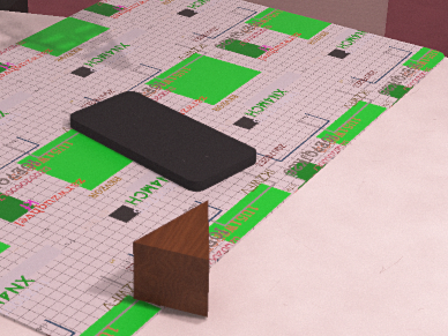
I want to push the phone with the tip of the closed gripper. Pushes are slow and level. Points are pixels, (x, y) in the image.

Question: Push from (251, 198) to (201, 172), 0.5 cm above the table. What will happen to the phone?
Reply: It slides along with almost no turn.
